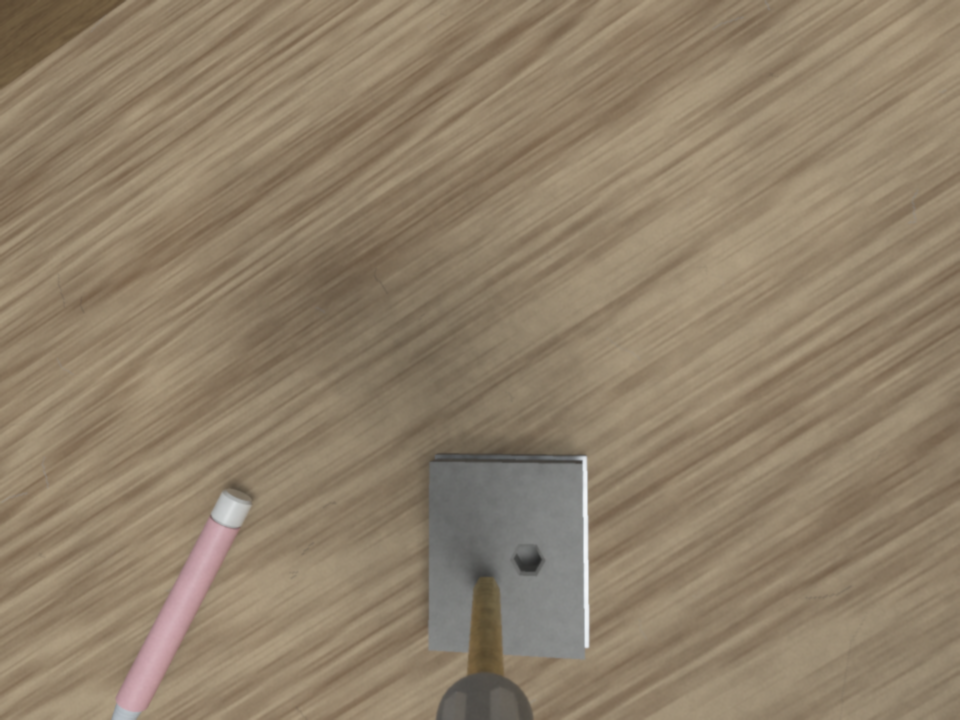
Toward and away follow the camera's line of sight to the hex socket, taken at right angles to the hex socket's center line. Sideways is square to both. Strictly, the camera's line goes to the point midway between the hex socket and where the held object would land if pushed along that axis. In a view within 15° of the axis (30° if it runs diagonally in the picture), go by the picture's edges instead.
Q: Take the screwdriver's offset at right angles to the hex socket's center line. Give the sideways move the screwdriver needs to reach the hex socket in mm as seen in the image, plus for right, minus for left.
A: +8.0 mm
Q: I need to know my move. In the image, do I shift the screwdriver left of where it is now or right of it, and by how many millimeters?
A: Right of it, 8.0 mm
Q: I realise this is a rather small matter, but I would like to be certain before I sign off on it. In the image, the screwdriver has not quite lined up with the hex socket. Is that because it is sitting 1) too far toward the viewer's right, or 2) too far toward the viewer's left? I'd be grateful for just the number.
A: 2
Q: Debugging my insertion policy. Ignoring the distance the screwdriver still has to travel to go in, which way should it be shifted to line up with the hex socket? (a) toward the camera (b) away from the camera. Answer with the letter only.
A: a
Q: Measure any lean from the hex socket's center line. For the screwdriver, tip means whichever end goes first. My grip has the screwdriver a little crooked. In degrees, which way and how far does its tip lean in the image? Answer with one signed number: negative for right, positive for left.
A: 9°
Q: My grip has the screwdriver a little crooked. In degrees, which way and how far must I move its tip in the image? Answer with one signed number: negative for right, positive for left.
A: -9°
